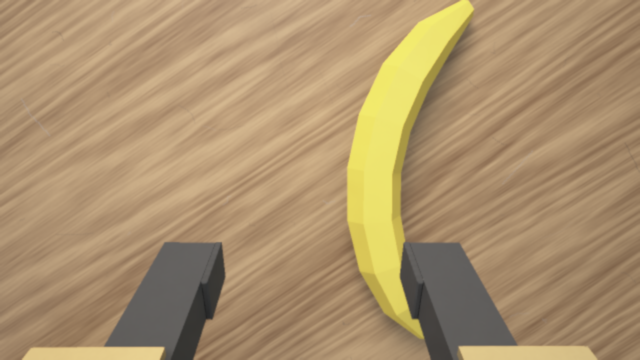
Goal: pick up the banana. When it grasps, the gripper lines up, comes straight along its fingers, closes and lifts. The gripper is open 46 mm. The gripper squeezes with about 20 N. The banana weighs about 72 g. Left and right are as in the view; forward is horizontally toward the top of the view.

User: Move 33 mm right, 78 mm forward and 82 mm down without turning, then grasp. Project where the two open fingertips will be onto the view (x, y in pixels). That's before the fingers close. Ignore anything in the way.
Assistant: [336, 33] and [439, 34]

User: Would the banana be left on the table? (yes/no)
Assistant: yes

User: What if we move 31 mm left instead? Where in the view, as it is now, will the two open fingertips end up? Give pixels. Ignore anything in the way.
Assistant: [102, 259] and [281, 259]

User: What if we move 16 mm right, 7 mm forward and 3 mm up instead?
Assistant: [284, 233] and [465, 234]

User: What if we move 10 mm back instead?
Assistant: [225, 298] and [400, 298]
